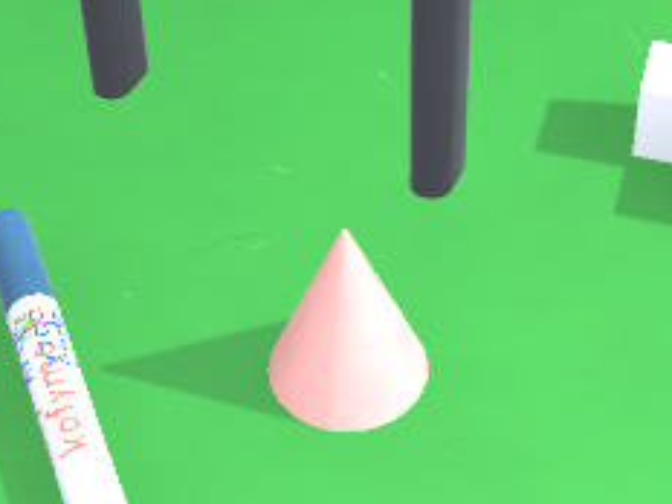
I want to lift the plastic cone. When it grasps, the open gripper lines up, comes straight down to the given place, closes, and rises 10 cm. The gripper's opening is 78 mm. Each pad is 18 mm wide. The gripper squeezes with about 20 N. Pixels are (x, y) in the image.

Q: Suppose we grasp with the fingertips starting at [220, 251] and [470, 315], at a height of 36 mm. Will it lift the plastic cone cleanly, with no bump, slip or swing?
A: Yes
